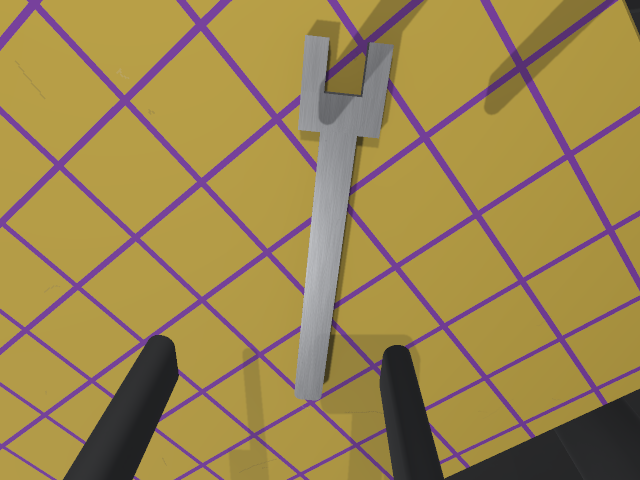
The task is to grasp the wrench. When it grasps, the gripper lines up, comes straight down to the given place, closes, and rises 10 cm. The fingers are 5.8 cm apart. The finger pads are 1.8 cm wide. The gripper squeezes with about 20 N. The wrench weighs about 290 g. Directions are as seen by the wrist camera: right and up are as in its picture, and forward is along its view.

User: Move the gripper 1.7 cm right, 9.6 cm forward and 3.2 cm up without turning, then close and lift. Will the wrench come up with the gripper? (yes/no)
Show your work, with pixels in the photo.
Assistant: Open fingertips: [274, 243] and [386, 248]
Their height above the table: 0.6 cm
Way in: clear.
The fingers overlap it by 0.4 cm from their tips.
Width at the pads: 1.6 cm
Once gripped, the pads press on it head-on.
Weight: about 290 g
Center of mass: [326, 235], 0.6 cm horizontally from the middle of where it's gripped
The pads can hold that.
Answer: yes
